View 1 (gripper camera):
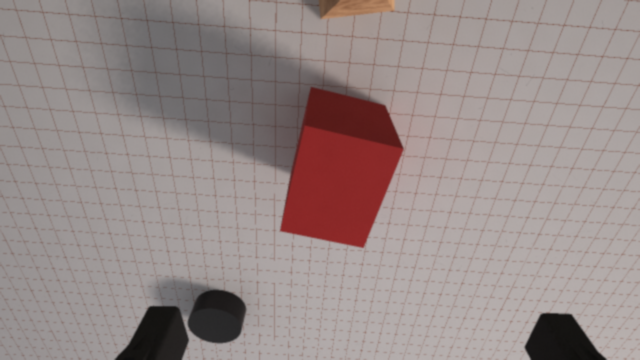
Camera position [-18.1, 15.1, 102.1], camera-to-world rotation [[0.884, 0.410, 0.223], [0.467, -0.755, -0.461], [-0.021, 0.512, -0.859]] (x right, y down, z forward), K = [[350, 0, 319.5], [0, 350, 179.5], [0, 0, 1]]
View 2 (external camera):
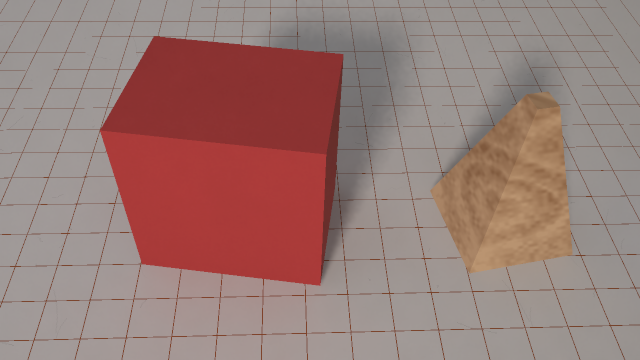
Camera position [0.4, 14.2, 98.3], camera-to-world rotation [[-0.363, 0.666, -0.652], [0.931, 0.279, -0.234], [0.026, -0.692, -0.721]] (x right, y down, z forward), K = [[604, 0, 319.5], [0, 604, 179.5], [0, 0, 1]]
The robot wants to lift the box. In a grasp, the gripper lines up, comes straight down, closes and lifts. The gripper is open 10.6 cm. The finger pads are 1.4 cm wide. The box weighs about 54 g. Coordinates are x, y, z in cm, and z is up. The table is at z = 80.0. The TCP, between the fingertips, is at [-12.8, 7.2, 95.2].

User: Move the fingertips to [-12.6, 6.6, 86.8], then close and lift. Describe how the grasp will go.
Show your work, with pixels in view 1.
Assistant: Open fingertips: [241, 192] and [445, 195]
Their height above the table: 6.8 cm
Way in: clear.
Between the pads: nothing. They close 0.2 cm short of it.
Answer: The fingers miss it, and close on air.
